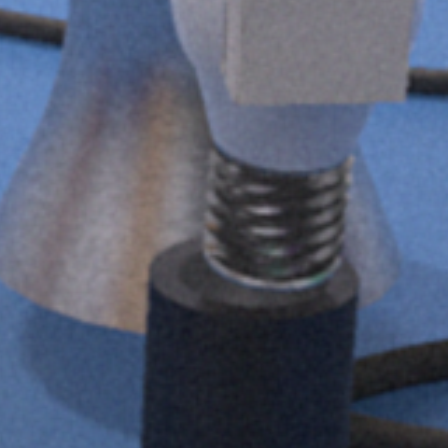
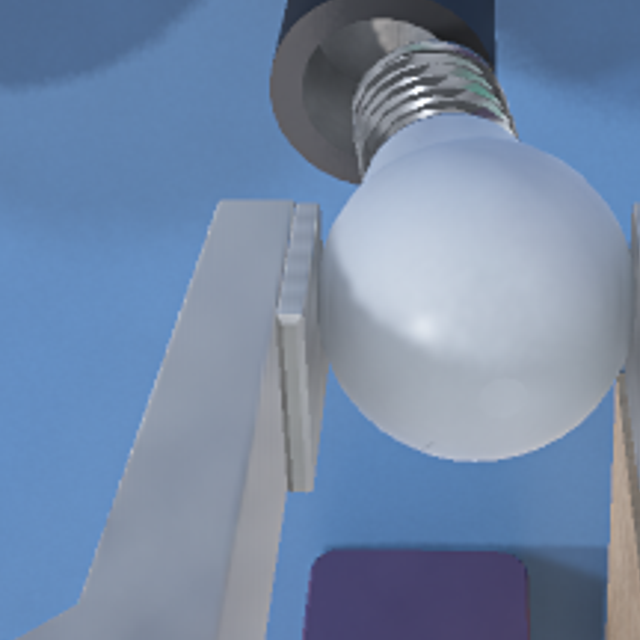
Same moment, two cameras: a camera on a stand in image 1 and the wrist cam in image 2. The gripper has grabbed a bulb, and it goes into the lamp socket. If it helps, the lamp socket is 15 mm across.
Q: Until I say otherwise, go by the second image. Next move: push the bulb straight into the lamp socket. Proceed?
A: Not yet. Tilt the bulb's rear end 9° left, pivoting on its leading end. Shift the bulb 4.1 mm left and 1.1 mm away from the camera. Then push it straight in.
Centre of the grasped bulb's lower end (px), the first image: (271,256)
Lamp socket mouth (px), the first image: (254,275)
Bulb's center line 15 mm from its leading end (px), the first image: (285,124)
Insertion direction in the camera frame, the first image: [-0.07, 0.92, 0.39]
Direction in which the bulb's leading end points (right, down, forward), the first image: [-0.10, 0.84, 0.53]
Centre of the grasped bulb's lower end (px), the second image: (426,105)
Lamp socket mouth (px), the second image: (383,92)
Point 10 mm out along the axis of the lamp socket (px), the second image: (377,148)
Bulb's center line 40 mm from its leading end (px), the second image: (500,390)
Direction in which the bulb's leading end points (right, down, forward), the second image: [-0.15, -0.45, 0.88]
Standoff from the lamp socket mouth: 3.8 mm
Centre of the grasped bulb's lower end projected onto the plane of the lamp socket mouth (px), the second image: (428,85)
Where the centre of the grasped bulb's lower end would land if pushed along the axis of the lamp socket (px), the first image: (269,292)
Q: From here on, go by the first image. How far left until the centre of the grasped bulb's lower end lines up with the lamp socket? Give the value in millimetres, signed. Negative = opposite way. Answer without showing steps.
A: +1.6
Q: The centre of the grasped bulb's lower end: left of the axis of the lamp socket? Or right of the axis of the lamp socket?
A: Right
